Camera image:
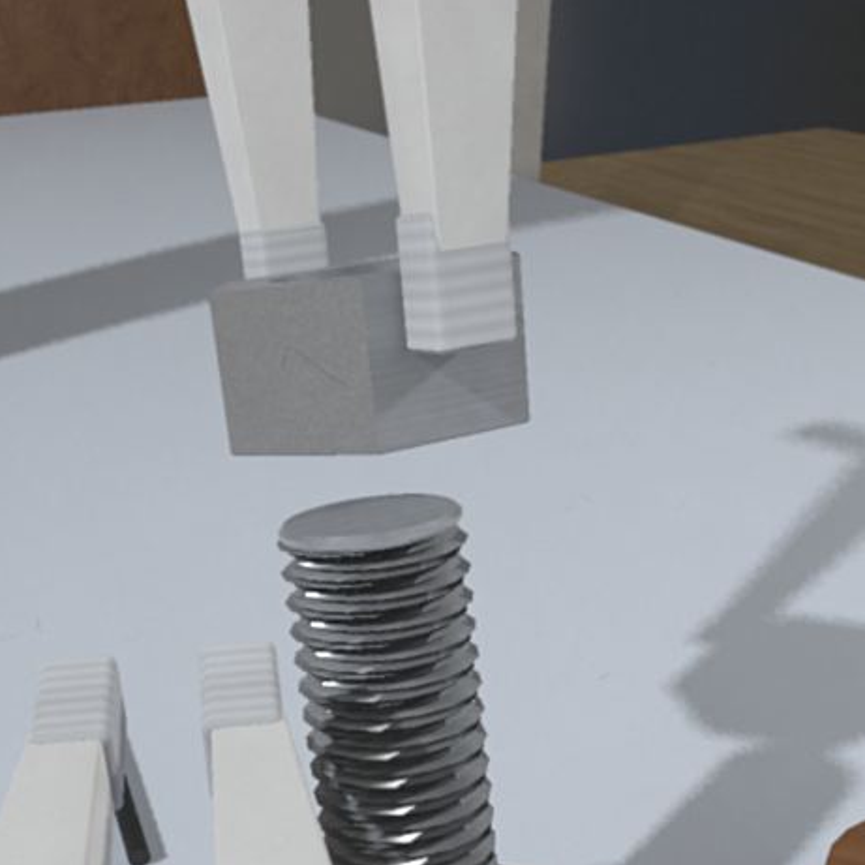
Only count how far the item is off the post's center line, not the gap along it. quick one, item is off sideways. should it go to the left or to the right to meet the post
to the left
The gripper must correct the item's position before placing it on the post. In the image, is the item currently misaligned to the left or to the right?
To the right
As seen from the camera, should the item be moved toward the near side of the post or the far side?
near
